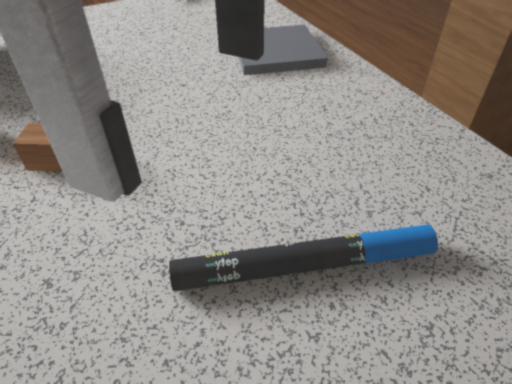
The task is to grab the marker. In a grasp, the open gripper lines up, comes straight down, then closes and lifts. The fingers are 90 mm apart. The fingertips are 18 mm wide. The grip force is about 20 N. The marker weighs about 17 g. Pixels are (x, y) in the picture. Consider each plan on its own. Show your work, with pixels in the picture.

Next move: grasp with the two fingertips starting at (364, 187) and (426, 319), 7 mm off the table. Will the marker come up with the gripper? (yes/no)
Way in: clear.
The fingers overlap it by 10 mm from their tips.
Width at the pads: 16 mm
Once gripped, the pads press on it head-on.
Weight: about 17 g
Center of mass: (306, 256), 48 mm horizontally from the middle of where it's gripped
The pads can hold that.
Answer: yes

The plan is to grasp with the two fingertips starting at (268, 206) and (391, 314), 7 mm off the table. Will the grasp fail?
Way in: clear.
The fingers overlap it by 9 mm from their tips.
Width at the pads: 28 mm
Once gripped, the pads press on it head-on.
Weight: about 17 g
Center of mass: (306, 256), 10 mm horizontally from the middle of where it's gripped
The pads can hold that.
Answer: No
